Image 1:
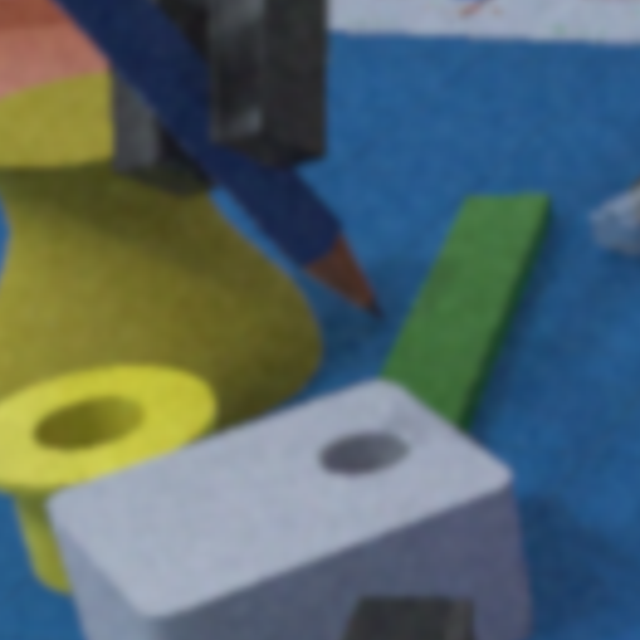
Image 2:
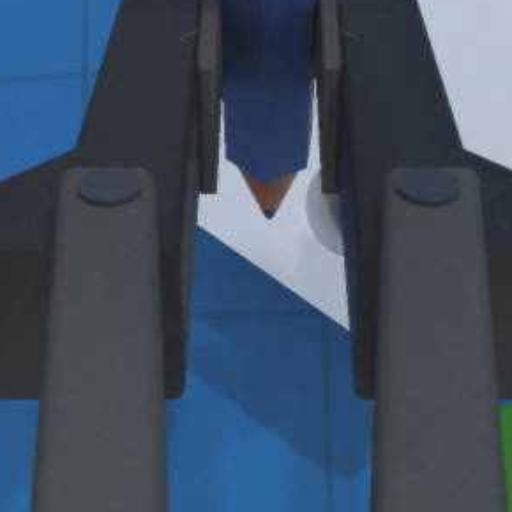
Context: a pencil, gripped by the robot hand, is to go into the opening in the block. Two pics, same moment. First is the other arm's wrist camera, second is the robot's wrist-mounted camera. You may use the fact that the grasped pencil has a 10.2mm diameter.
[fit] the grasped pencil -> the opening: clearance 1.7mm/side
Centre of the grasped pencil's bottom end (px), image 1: (381, 317)
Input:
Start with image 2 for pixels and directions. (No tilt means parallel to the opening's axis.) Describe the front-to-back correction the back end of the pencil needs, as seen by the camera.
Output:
Leaning away from the camera
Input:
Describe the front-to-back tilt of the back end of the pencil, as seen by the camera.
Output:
Leaning toward the camera
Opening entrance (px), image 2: (355, 204)
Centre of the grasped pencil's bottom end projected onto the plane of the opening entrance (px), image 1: (404, 446)
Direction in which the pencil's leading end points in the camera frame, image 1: [0.48, 0.52, 0.71]
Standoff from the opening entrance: 21.0 mm
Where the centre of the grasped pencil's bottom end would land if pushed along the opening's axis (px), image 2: (316, 228)
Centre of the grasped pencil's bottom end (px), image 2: (269, 215)
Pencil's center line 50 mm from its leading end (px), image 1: (156, 62)
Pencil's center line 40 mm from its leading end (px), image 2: (269, 12)
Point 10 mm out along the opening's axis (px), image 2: (336, 197)
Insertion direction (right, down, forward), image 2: [0.29, 0.18, 0.94]
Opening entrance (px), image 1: (364, 451)
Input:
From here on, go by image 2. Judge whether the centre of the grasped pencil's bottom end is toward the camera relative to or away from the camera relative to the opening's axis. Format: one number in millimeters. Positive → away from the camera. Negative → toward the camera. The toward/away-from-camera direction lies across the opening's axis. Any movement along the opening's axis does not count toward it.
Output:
4.1
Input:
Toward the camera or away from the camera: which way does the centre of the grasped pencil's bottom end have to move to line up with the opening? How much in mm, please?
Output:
Toward, 4.1 mm
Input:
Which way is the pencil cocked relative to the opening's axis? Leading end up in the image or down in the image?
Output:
Down
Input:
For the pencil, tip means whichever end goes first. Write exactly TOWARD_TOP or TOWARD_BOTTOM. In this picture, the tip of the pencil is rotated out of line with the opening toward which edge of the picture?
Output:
TOWARD_BOTTOM
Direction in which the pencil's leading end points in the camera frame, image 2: [0.00, 0.57, 0.82]
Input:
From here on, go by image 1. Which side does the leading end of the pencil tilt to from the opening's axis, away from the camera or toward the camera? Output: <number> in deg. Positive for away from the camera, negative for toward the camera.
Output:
12
